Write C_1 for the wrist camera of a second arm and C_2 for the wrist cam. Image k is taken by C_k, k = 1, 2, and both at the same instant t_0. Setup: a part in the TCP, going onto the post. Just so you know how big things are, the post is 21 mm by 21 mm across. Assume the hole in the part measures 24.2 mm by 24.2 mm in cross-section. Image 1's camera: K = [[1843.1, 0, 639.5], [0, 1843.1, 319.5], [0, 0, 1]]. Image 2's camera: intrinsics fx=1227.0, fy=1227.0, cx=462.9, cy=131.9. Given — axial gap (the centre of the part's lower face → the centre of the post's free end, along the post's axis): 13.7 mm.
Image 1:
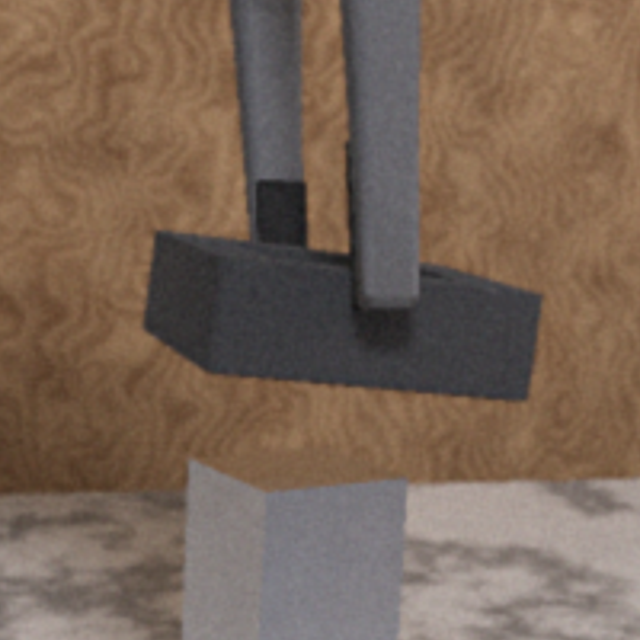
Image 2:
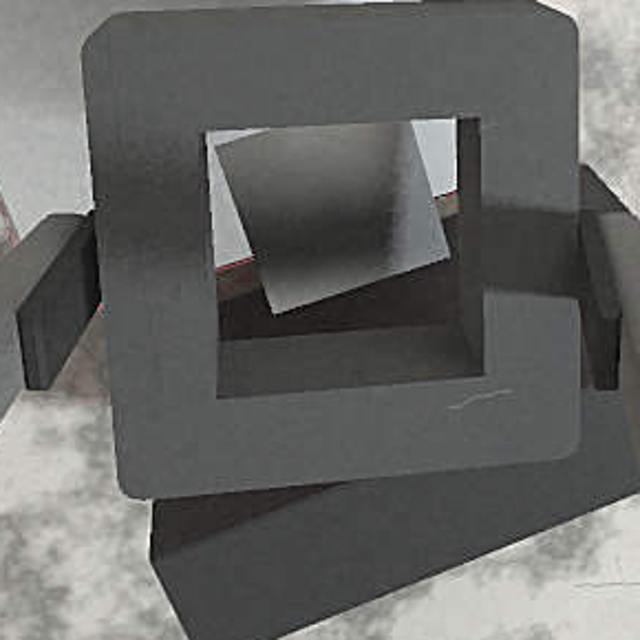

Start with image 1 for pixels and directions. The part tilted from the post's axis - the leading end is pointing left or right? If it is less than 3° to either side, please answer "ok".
Left

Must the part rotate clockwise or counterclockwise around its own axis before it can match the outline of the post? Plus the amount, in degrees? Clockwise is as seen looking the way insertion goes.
Counterclockwise, 15°

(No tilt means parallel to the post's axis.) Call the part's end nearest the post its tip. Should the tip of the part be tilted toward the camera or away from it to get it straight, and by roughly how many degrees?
Away from the camera, 3°

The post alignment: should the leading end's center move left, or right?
Left

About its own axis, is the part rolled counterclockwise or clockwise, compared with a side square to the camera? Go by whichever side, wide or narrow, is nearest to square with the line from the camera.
Counterclockwise

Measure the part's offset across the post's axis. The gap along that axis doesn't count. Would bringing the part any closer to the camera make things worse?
No

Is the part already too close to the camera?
No
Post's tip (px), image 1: [298, 468]
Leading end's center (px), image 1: [328, 364]
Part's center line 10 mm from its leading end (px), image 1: [338, 290]
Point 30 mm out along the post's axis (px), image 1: [309, 243]
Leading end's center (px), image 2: [336, 216]
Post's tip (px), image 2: [336, 203]
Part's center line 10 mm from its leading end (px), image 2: [344, 246]
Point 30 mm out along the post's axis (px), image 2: [370, 322]
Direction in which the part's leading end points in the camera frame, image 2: [-0.16, -0.20, 0.97]
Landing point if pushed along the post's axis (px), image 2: [324, 171]
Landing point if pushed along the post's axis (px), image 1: [323, 465]

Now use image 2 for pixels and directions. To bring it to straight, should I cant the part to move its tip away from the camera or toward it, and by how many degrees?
Tip toward the camera, 6°

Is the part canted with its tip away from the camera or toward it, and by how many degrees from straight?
Tip away from the camera, 6°
